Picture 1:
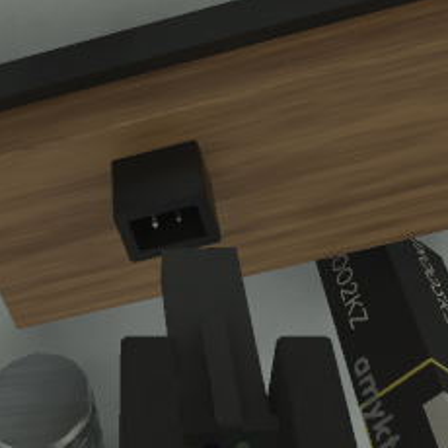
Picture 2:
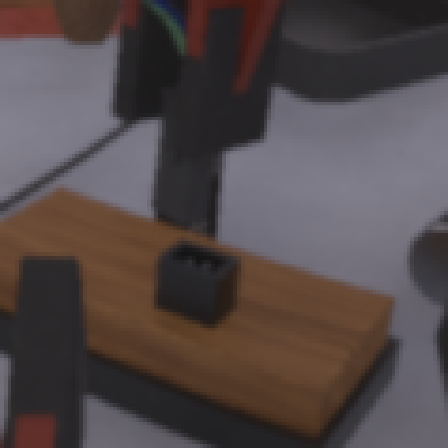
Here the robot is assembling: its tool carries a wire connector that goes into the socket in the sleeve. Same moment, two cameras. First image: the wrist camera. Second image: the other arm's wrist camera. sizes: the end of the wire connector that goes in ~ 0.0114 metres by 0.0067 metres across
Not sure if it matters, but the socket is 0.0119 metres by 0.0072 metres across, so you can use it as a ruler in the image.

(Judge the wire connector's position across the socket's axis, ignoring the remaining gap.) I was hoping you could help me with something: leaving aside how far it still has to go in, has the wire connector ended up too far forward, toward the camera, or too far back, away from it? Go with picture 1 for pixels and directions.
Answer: forward

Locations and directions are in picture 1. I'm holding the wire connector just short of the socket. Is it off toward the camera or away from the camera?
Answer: It's off toward the camera.

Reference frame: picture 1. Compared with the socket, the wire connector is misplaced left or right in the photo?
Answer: Right

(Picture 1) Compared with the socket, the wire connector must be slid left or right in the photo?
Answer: Left

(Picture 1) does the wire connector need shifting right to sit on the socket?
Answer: no

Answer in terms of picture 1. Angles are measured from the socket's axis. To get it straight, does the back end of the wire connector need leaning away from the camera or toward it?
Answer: Toward the camera

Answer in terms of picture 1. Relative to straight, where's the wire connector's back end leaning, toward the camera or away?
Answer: It's leaning away from the camera.

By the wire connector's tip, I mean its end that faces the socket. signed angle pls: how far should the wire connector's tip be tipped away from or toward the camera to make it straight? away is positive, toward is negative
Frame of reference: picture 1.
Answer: +6°

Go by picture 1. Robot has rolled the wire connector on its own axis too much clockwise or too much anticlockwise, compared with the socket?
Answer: clockwise
